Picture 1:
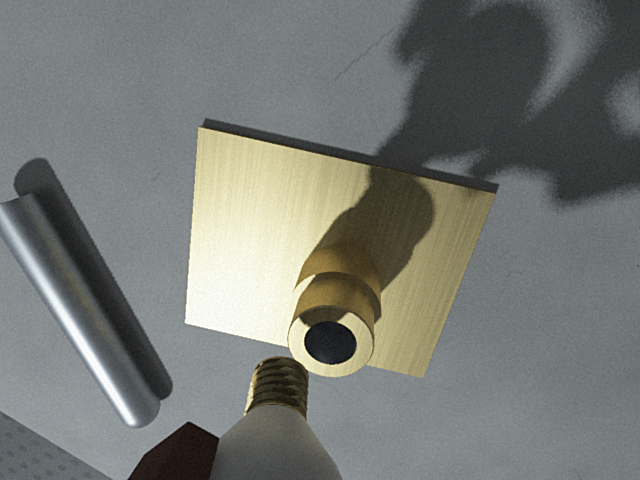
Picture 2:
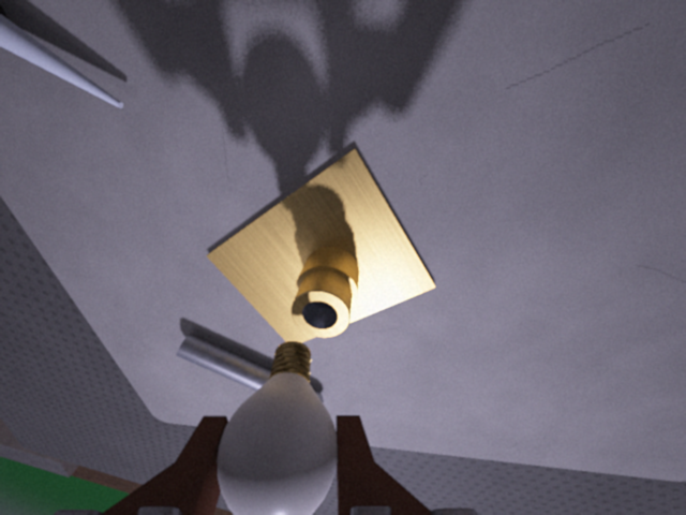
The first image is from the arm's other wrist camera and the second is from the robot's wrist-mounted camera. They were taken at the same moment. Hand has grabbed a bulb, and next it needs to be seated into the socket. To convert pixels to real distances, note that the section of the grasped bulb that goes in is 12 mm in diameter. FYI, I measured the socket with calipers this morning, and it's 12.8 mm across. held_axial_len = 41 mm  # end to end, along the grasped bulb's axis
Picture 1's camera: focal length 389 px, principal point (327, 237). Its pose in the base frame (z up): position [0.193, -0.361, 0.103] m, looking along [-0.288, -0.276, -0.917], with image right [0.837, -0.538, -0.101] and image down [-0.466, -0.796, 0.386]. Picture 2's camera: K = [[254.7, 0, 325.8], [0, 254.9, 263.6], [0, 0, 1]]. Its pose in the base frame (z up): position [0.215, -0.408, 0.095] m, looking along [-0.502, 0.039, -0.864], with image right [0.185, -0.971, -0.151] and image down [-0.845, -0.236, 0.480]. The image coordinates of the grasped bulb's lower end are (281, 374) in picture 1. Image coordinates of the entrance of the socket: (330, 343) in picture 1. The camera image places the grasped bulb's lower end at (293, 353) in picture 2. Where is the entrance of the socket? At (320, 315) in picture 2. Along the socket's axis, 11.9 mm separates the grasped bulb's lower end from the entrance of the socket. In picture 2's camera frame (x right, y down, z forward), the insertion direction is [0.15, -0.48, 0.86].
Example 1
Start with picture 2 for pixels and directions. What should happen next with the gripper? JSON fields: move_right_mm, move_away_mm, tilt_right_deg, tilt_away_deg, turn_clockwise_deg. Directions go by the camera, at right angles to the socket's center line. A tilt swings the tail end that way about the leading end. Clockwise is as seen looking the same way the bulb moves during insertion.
{"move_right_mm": 4.9, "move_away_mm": -7.9, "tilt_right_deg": -9, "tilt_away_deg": 2, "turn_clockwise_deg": 0}
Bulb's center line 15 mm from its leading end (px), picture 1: (272, 441)
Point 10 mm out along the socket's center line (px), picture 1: (325, 373)
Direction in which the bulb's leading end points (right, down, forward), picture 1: [0.00, -0.49, 0.87]
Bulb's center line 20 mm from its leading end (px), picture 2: (284, 415)
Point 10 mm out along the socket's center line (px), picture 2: (314, 336)
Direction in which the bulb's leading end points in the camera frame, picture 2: [0.00, -0.49, 0.87]
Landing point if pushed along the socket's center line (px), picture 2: (301, 327)
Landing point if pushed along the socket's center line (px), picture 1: (291, 339)
